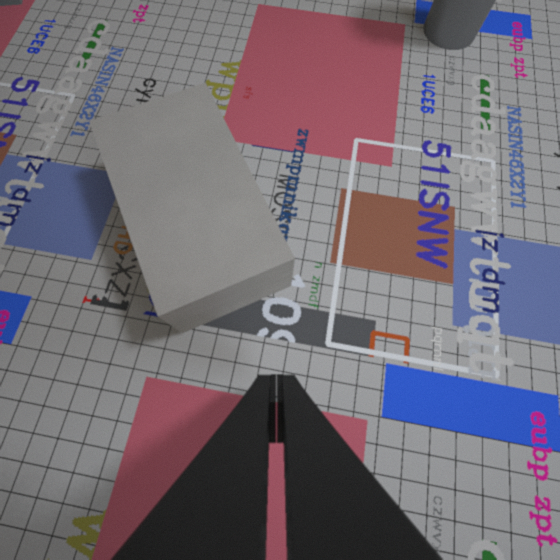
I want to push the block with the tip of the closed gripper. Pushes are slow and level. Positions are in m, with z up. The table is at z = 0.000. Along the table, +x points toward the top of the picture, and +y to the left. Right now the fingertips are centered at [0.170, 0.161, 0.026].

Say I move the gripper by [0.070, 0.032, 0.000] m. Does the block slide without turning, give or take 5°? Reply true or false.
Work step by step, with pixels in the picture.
The push goes from [276, 391] to [211, 242].
In the picture, it goes mostly up.
The center of mass is at [194, 206]. Projected to the push's height, it's at [191, 200].
The push's line passes through the center of mass.
Pushing up, through the center of mass, slides it with almost no turn.
Answer: true
